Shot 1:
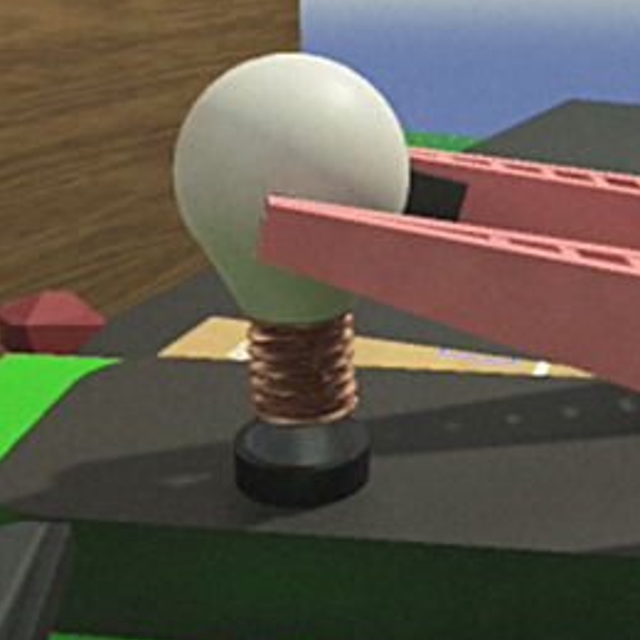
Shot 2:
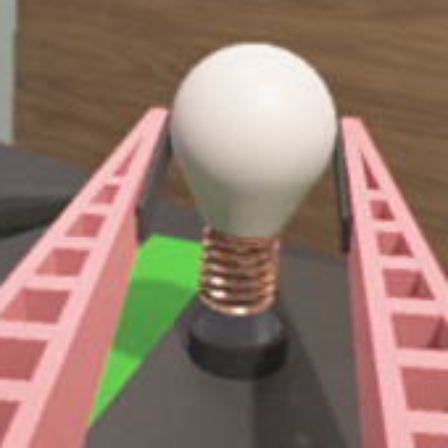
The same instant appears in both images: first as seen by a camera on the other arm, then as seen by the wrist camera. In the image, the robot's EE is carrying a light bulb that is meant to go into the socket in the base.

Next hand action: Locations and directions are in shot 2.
Swing the light bulb's tail end 2.6° left, pivoting on its bottom. Move the light bulb 1.0 mm right. Then guide it straight in.
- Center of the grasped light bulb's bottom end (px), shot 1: (303, 407)
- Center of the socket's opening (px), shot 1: (301, 438)
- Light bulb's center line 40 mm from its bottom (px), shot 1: (289, 99)
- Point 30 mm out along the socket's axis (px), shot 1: (296, 219)
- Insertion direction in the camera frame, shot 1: [0.00, 0.95, 0.30]
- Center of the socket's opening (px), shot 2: (239, 323)
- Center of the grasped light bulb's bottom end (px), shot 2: (235, 297)
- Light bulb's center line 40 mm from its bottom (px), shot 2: (258, 76)
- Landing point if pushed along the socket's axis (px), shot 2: (233, 323)
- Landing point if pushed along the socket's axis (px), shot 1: (304, 441)
